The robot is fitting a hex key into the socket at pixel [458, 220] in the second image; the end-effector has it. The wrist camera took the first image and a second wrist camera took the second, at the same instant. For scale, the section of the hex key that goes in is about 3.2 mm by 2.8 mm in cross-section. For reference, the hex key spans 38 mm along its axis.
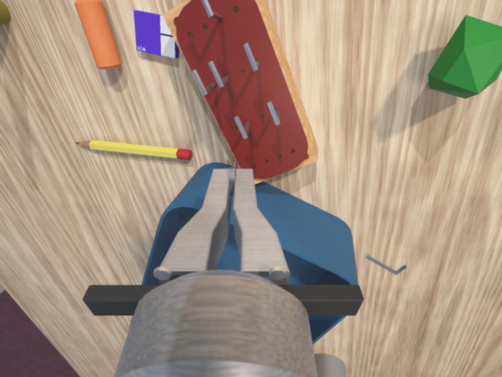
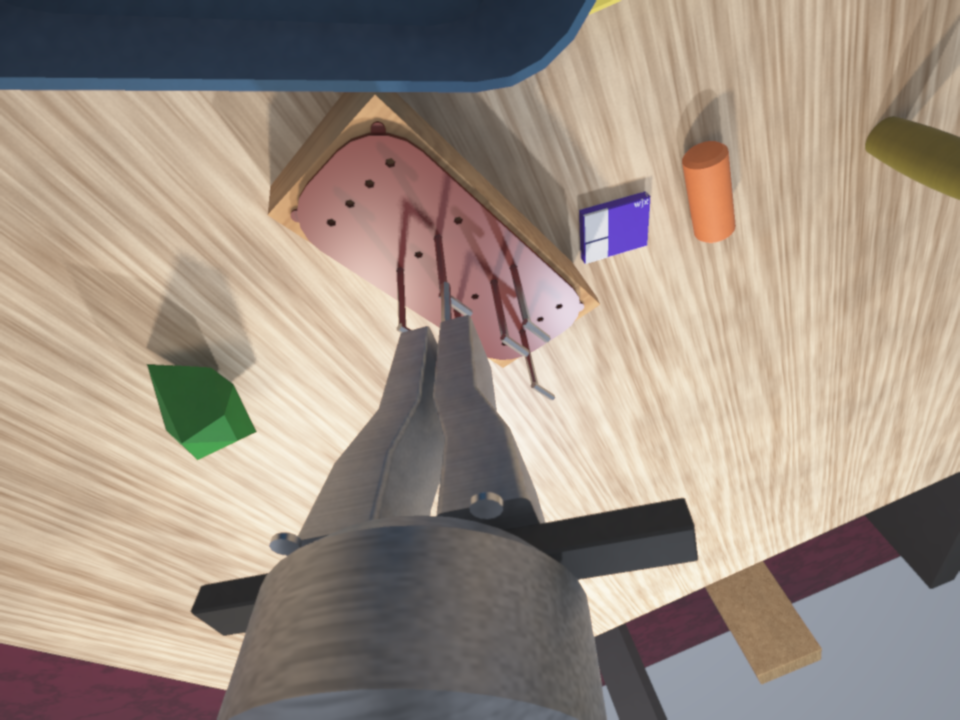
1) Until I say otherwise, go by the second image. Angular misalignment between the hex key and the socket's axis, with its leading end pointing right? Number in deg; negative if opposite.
+3

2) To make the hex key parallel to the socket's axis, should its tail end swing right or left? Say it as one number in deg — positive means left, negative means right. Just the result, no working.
-3

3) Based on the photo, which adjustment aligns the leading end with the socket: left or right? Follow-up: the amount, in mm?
7 mm right

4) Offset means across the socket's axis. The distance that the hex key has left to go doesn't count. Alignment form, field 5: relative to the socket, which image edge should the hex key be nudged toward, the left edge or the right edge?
Right edge

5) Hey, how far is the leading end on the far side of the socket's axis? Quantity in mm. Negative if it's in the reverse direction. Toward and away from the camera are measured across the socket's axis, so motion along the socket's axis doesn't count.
-8
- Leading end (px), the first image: (236, 162)
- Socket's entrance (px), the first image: (235, 127)
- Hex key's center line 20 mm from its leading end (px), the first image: (234, 177)
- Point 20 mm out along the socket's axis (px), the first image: (232, 135)
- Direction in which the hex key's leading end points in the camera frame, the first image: [0.00, -0.47, 0.88]
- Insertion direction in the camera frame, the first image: [0.06, -0.47, 0.88]
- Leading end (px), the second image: (445, 285)
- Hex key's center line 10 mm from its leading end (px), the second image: (446, 307)
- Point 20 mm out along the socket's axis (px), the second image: (463, 253)
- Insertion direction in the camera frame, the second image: [-0.12, -0.75, 0.65]
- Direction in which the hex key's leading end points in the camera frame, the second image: [-0.06, -0.77, 0.64]
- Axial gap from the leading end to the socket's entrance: 44 mm
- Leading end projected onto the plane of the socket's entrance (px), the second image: (436, 204)
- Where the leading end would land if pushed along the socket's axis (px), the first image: (242, 140)

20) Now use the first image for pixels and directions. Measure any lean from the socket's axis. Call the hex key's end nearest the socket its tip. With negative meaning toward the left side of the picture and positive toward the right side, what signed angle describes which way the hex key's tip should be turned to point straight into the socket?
+3°

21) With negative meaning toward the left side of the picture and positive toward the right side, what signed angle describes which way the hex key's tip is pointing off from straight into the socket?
-3°
